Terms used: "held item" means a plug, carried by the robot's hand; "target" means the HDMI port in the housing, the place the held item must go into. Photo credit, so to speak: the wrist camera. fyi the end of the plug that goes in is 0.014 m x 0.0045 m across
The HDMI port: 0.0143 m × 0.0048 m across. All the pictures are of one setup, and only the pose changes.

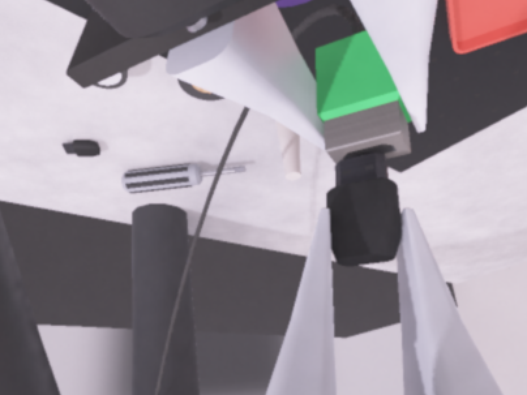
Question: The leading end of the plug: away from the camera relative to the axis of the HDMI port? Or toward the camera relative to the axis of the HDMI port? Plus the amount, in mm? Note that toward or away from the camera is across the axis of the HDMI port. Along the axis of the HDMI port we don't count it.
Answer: Away, 0.7 mm

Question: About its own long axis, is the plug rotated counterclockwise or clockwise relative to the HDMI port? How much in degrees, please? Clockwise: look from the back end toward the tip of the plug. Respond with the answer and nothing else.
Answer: Clockwise, 1°

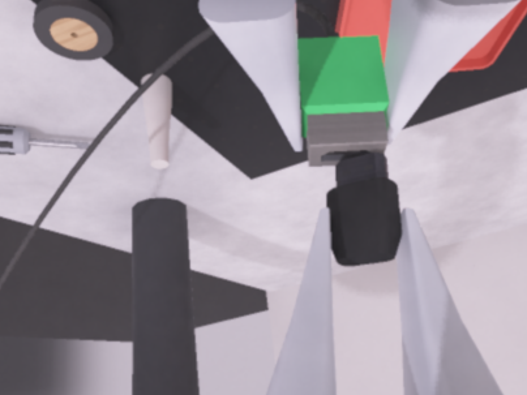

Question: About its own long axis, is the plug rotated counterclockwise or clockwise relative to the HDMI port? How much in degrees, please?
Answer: Counterclockwise, 27°
